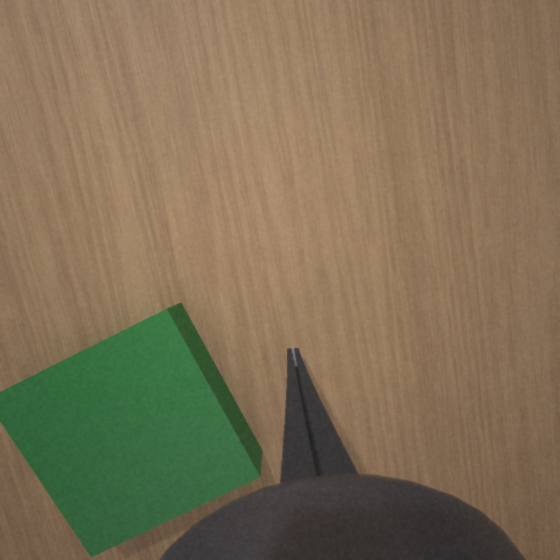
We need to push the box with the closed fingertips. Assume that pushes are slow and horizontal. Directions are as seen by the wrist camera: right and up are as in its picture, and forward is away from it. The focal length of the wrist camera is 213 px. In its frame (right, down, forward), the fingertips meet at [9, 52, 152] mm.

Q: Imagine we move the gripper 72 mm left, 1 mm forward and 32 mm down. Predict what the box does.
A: It slides along with almost no turn.

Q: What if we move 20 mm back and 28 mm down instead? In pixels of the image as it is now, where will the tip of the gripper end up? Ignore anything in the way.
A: [294, 408]

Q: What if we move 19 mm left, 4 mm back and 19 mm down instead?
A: [265, 381]
